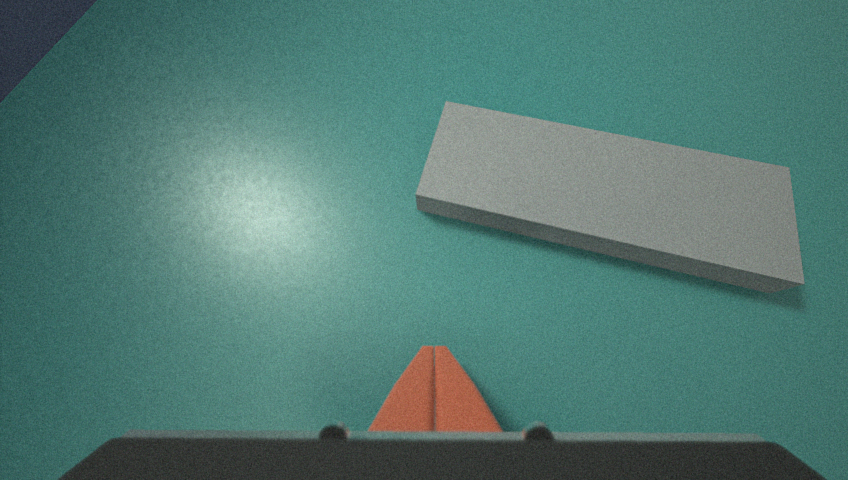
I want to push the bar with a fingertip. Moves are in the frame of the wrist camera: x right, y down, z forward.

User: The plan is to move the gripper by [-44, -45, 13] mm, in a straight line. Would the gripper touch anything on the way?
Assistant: No

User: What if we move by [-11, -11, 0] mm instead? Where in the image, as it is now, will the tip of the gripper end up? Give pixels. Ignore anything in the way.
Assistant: [400, 323]

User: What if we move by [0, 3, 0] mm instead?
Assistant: [434, 365]
